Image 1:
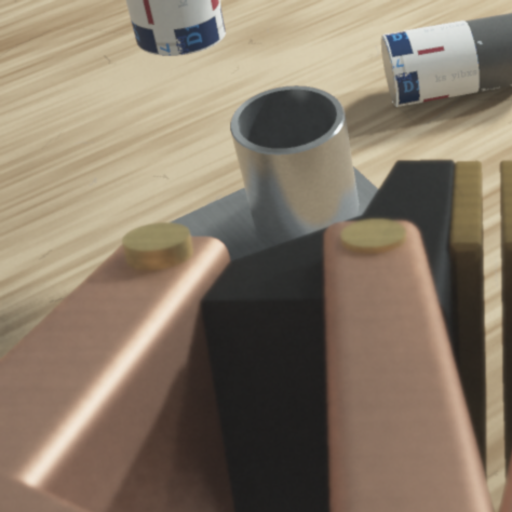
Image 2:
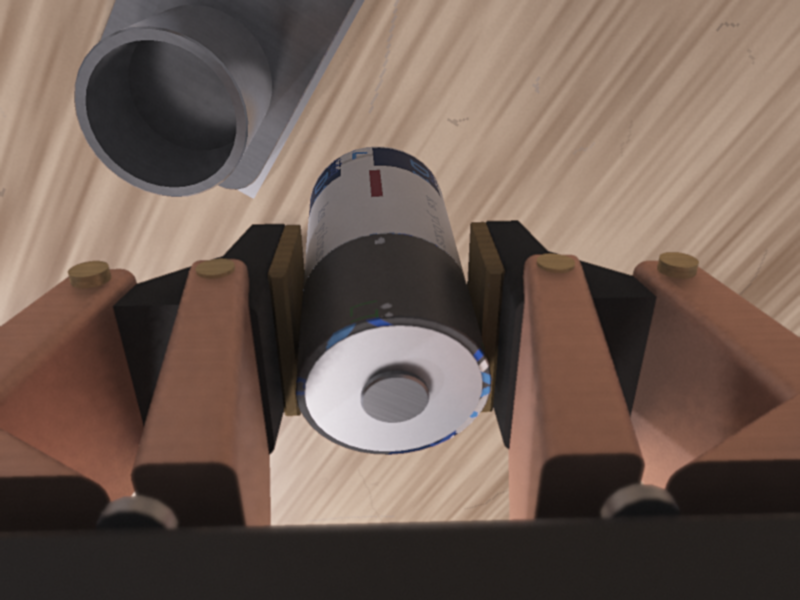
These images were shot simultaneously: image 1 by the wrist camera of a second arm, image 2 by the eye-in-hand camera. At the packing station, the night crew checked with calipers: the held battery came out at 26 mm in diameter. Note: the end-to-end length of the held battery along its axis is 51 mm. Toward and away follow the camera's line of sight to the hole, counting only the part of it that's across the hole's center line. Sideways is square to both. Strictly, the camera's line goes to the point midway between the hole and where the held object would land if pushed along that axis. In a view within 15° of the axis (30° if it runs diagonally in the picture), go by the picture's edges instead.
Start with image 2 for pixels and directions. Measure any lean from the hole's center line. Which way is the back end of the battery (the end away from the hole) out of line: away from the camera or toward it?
Away from the camera
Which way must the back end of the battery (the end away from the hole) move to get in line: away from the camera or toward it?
Toward it
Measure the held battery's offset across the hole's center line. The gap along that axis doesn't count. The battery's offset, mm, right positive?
43.7 mm
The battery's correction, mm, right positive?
-43.7 mm
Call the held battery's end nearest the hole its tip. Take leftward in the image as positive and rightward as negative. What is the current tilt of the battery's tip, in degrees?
5°
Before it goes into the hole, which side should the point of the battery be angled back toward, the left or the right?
It should be angled back toward the right.
